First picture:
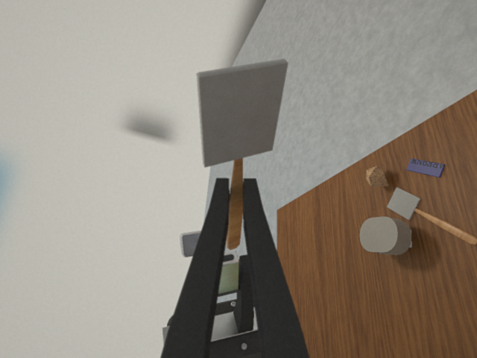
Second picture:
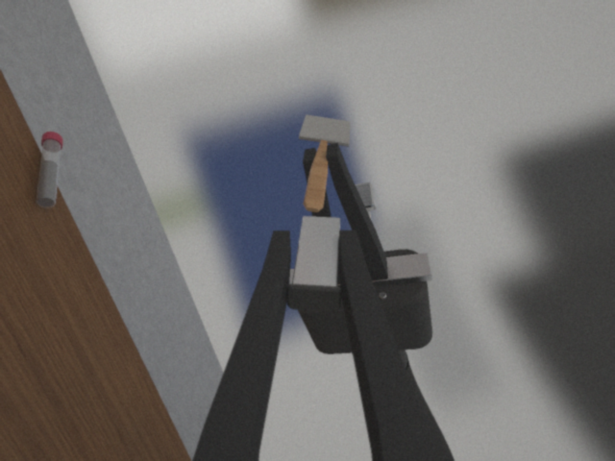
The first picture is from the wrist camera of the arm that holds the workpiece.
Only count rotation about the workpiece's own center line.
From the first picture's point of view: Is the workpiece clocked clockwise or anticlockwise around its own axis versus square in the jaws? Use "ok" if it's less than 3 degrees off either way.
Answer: anticlockwise
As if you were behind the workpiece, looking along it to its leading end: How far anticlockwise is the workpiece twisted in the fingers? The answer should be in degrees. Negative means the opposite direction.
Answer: +22
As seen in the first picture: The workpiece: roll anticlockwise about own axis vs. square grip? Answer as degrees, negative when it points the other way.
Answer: +22
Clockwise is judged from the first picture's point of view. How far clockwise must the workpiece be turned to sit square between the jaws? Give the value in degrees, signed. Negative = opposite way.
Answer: +22
